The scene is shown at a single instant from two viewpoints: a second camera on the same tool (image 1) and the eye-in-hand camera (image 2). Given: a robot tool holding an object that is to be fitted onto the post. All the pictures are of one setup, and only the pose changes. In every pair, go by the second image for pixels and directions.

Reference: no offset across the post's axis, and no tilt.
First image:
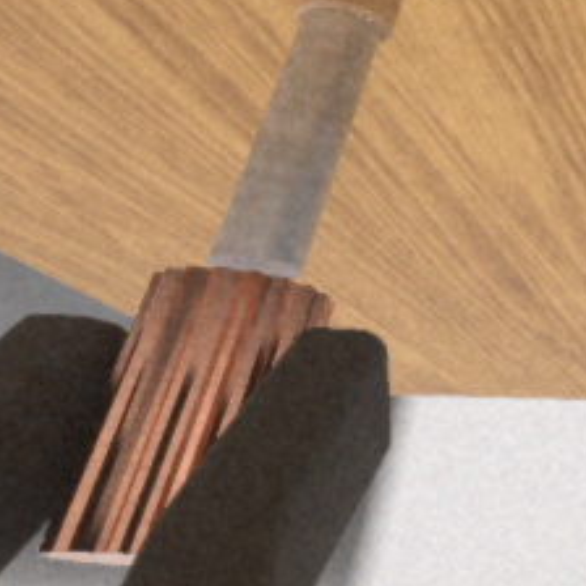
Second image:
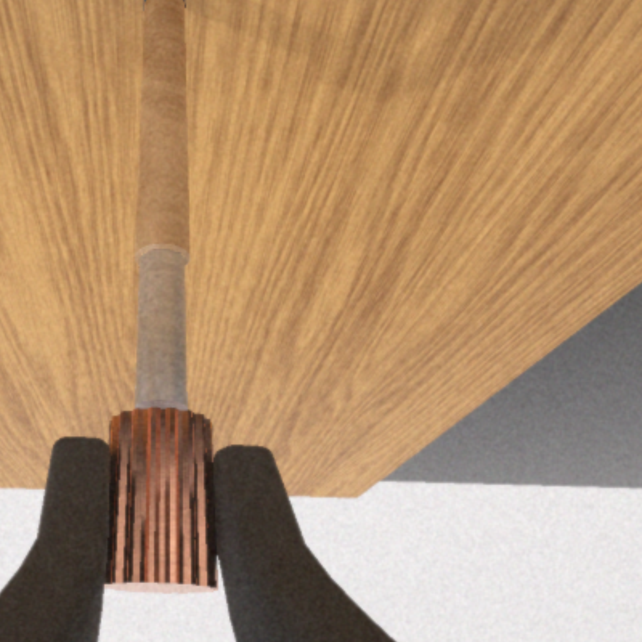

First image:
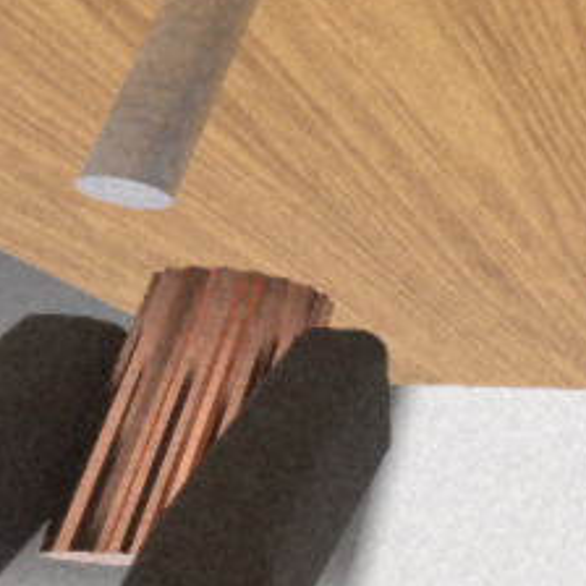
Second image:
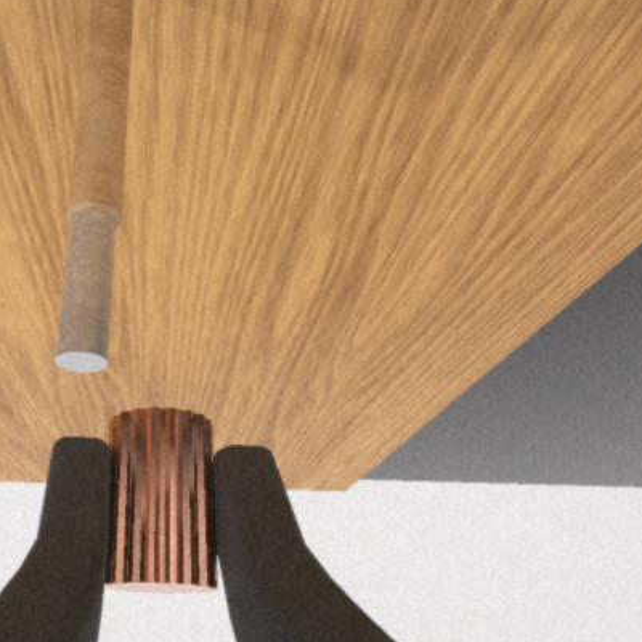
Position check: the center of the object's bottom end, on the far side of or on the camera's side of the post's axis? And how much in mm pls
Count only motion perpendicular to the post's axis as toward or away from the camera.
4 mm to the far side
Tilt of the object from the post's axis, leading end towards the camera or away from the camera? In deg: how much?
0°
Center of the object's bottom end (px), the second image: (160, 423)
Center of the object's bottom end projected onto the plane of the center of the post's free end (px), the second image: (161, 374)
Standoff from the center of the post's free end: 7 mm
